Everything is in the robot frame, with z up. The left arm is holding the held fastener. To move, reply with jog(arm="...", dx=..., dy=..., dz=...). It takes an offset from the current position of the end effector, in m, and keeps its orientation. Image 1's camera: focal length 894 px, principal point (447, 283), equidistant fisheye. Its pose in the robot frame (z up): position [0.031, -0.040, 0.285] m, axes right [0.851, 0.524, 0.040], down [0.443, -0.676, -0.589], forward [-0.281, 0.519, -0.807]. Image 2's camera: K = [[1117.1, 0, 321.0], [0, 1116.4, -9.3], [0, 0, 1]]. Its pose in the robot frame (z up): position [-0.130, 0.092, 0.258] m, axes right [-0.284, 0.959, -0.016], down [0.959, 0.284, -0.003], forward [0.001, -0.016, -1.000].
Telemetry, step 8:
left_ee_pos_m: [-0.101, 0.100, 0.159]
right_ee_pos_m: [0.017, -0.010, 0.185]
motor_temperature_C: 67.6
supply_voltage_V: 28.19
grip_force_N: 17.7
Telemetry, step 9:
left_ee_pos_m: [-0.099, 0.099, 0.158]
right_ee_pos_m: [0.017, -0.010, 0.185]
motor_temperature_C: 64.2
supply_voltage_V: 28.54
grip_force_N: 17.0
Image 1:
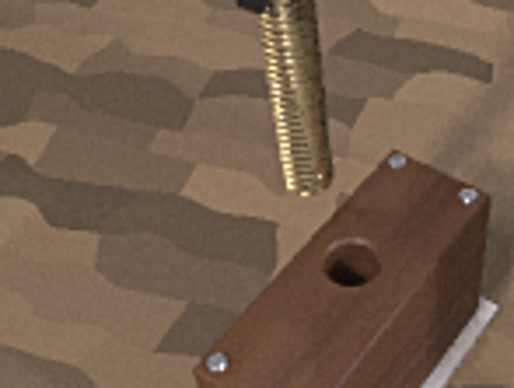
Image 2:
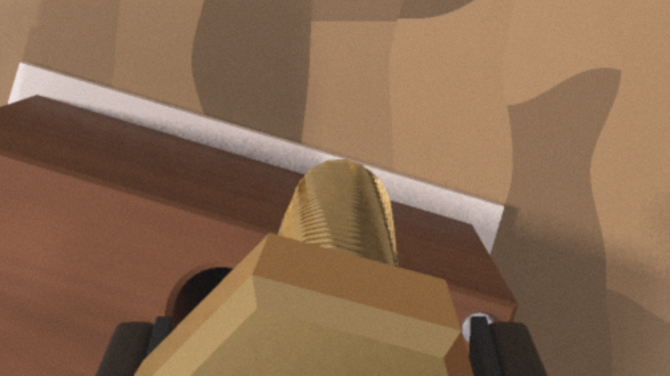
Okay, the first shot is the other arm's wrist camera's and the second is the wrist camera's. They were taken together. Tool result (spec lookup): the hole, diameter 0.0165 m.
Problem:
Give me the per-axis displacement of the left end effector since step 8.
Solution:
[0.002, -0.001, -0.001]
